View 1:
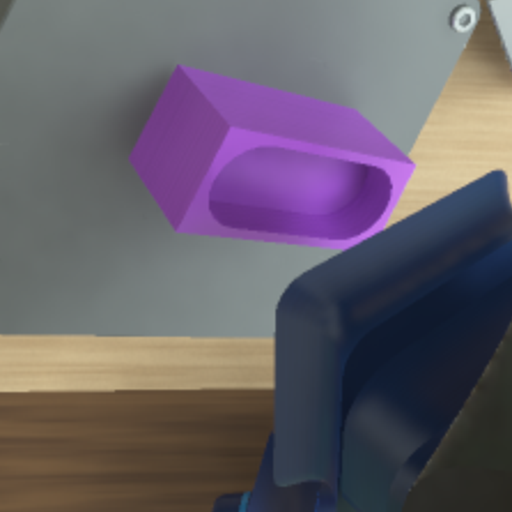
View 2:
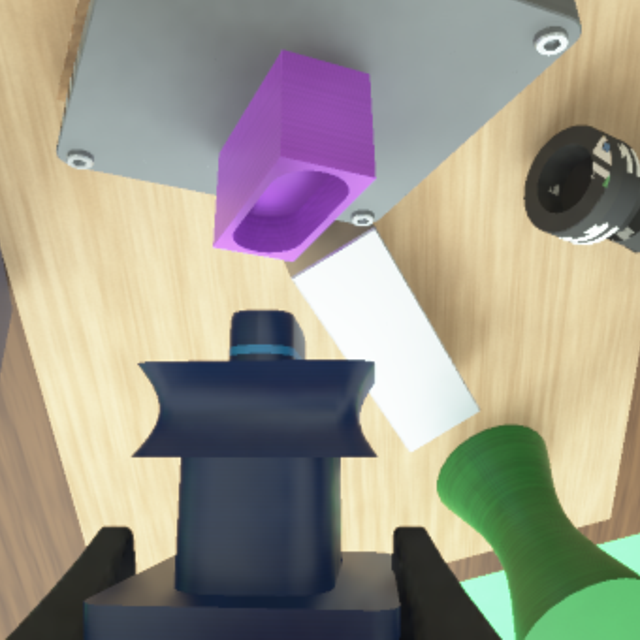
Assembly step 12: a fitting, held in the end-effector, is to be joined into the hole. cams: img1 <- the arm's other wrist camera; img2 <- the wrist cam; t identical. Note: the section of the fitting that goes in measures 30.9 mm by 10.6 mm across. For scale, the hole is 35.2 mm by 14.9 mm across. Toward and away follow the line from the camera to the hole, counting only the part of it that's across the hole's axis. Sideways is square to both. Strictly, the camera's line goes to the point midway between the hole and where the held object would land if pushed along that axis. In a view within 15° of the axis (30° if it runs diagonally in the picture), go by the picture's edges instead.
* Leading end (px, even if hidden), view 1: [362, 288]
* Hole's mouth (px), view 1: [307, 195]
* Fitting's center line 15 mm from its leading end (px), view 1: [429, 341]
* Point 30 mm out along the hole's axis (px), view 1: [397, 298]
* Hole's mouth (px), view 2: [287, 215]
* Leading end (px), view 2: [270, 324]
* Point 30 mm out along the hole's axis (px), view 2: [285, 368]
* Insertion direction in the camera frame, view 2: [0.00, -0.86, 0.50]
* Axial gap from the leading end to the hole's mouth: 22.6 mm
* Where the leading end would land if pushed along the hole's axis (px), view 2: [273, 212]
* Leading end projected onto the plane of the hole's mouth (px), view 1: [297, 211]
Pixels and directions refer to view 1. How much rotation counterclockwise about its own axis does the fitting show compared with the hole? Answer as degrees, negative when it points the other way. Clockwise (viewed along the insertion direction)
28
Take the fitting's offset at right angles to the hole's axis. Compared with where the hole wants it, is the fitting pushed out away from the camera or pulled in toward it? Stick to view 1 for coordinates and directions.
Pushed out
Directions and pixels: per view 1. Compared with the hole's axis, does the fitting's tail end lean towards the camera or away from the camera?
Away
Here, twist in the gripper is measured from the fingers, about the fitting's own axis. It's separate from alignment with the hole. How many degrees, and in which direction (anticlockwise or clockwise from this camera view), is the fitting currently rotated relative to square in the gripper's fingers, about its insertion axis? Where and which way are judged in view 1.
5°, anticlockwise
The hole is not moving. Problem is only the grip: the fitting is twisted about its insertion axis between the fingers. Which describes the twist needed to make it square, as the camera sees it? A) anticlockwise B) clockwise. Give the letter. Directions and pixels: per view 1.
B
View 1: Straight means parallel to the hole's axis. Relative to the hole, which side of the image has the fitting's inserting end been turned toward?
Left
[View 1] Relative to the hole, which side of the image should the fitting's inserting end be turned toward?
Right
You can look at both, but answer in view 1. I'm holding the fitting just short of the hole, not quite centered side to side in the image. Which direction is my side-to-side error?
Leftward.
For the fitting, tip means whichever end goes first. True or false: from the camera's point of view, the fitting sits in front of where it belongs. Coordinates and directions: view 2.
True
